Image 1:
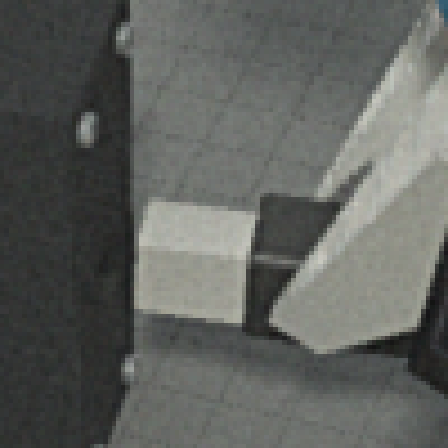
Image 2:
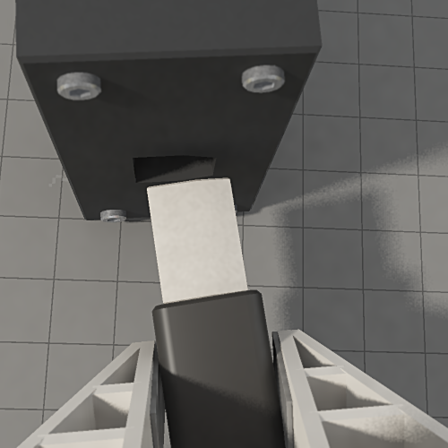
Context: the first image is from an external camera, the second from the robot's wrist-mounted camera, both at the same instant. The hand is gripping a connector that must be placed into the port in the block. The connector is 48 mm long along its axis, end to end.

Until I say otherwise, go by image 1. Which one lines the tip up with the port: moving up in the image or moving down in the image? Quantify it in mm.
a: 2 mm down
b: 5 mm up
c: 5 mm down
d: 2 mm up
c

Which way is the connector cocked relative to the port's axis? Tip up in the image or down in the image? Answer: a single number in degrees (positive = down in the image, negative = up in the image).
1

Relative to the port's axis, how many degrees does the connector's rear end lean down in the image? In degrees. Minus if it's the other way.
-1

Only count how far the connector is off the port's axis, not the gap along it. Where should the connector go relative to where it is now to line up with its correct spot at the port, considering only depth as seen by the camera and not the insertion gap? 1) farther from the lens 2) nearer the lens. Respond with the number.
1

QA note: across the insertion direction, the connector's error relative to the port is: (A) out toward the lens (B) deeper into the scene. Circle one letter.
A

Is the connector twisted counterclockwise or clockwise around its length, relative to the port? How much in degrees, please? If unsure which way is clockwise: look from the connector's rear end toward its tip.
Counterclockwise, 4 degrees

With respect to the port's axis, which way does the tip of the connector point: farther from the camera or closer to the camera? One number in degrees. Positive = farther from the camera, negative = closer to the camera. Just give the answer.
-6

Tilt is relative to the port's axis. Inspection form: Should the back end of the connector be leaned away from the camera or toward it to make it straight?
The back end should be leaned 6° toward the camera.
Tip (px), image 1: [142, 249]
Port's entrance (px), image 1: [108, 278]
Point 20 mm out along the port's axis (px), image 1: [246, 300]
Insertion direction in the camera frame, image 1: [-0.96, -0.19, 0.20]
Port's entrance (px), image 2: [174, 168]
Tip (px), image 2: [189, 189]
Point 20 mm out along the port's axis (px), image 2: [183, 305]
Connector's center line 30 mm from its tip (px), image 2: [223, 408]
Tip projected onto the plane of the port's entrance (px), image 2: [187, 158]
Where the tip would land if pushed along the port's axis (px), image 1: [110, 244]
